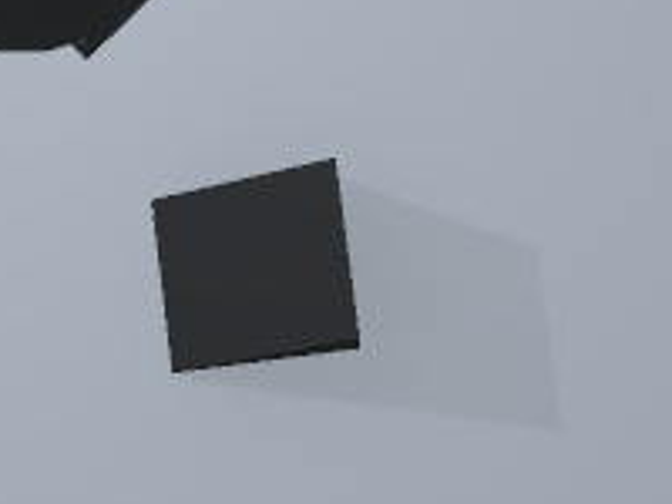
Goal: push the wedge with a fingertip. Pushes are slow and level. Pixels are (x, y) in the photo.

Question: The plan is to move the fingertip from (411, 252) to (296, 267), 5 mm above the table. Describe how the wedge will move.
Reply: It slides along with almost no turn.
